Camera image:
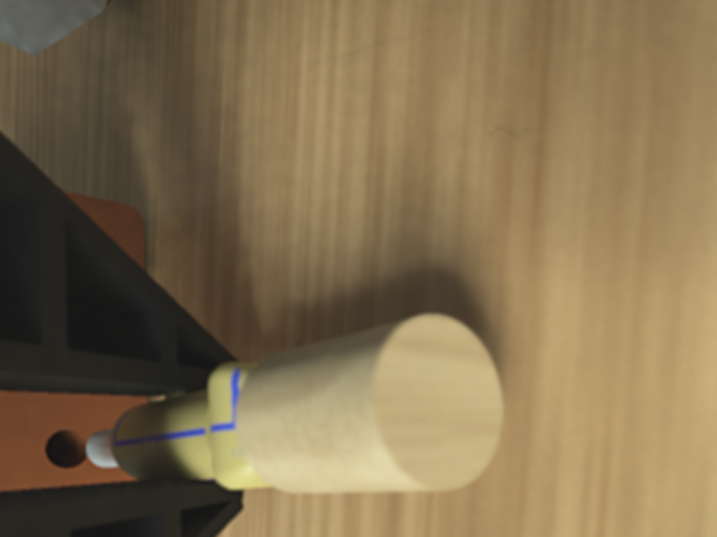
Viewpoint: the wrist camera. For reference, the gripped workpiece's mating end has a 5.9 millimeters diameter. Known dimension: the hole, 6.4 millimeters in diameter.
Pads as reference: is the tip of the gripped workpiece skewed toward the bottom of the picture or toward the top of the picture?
down

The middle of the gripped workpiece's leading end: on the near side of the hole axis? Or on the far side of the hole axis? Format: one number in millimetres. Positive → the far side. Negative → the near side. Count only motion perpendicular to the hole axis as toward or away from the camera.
+2

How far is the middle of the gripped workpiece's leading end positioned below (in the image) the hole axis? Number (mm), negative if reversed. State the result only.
0

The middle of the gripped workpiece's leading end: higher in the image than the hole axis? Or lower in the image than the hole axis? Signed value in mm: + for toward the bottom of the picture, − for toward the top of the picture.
0

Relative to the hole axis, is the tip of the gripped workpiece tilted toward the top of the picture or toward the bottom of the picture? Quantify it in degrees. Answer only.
down, 3 degrees

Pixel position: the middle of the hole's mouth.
(67, 448)

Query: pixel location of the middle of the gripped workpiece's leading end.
(106, 448)

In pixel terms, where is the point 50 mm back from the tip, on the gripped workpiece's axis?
(284, 424)

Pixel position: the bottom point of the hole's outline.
(67, 468)

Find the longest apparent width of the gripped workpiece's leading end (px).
41 px

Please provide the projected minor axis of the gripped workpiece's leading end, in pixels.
38 px

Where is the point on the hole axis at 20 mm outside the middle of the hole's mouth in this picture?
(115, 449)

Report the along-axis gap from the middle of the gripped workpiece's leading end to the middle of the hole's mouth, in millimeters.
12 mm

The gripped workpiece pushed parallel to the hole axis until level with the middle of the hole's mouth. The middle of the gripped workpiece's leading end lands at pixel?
(79, 448)
